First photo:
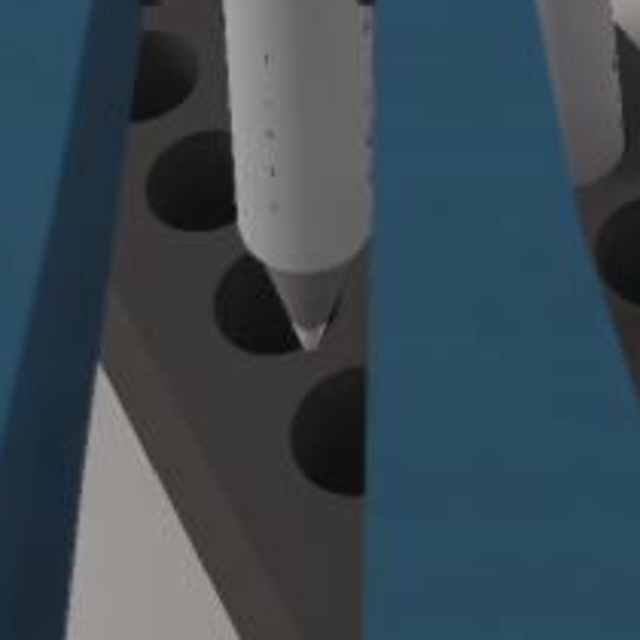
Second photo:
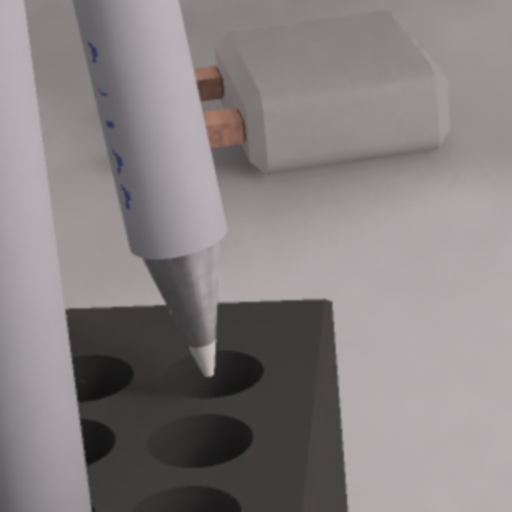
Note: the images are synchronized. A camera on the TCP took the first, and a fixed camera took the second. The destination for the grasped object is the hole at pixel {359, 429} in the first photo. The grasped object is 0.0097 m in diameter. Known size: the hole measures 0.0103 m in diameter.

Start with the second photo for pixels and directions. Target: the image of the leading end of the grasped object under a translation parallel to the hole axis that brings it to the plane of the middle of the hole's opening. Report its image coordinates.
(211, 402)

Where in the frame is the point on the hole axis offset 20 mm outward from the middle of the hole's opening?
(195, 195)

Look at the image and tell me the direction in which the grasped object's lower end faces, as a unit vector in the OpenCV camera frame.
[0.20, 0.92, 0.34]

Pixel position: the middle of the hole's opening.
(213, 373)

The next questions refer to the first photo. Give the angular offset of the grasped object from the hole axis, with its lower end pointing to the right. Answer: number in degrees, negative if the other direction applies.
-7

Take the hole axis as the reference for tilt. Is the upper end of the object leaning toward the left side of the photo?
No

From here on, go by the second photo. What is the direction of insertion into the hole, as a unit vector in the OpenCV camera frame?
[0.09, 0.91, 0.40]

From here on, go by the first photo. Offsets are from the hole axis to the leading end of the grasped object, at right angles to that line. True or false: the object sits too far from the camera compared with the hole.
True

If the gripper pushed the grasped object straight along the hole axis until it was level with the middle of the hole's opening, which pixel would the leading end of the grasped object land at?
(316, 370)

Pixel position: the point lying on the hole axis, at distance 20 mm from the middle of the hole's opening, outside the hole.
(320, 259)

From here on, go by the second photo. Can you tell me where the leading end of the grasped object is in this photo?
(208, 374)

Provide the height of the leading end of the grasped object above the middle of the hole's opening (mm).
3.2

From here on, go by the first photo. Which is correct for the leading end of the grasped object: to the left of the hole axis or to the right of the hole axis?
Left

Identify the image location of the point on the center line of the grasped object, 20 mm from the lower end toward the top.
(304, 166)

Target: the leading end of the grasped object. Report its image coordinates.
(310, 344)

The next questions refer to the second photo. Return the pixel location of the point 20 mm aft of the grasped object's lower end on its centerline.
(167, 189)
